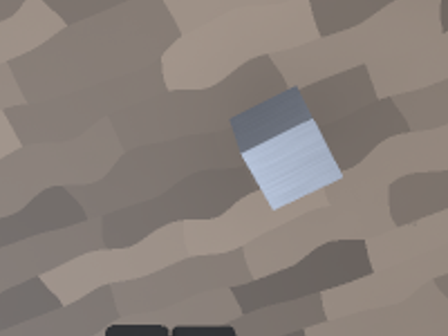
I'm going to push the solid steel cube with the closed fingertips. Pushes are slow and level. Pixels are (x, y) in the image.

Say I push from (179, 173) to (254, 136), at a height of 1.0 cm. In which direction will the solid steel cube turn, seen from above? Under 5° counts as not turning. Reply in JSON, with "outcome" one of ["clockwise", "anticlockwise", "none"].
{"outcome": "clockwise"}
